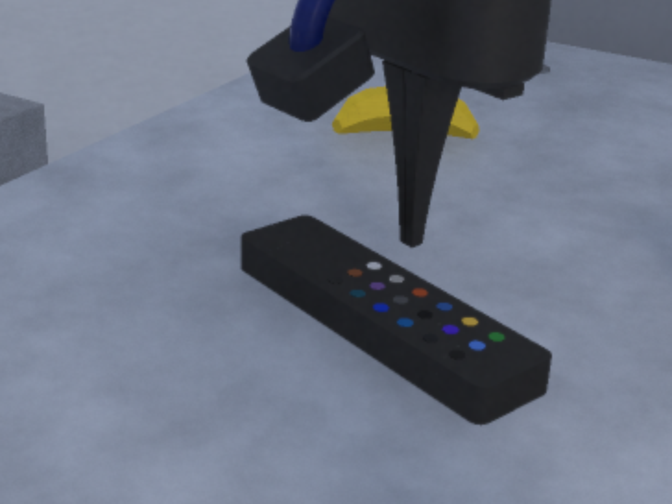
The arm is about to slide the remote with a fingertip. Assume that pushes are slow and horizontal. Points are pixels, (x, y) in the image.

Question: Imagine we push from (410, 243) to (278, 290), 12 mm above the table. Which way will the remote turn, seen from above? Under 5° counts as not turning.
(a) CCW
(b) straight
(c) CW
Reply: a
